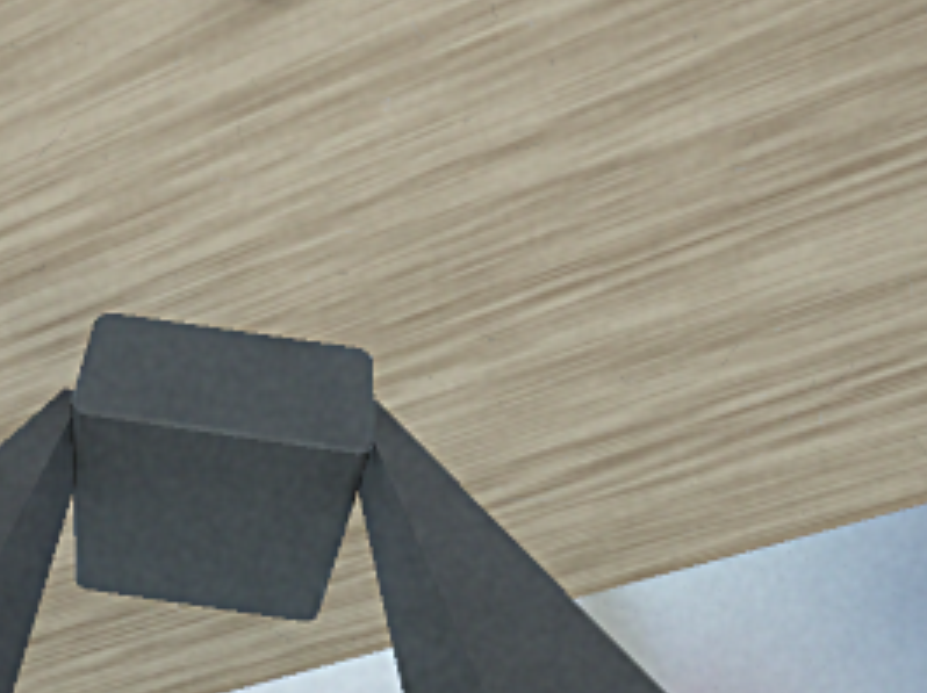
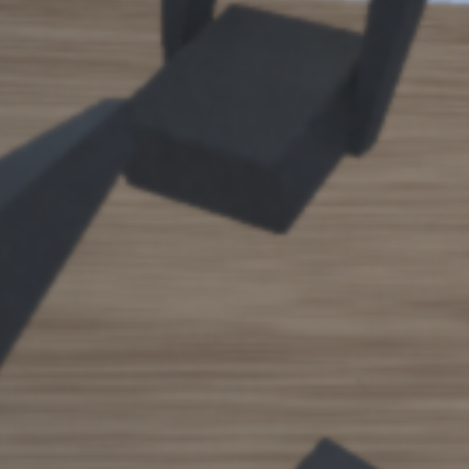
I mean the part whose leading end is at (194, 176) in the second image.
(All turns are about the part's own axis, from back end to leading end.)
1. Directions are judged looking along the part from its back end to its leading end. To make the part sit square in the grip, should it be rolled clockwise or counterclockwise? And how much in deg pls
counterclockwise, 4.5 degrees
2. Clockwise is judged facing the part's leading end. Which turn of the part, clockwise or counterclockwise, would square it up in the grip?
clockwise
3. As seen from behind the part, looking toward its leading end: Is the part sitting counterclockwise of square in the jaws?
no
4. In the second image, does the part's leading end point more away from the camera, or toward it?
toward
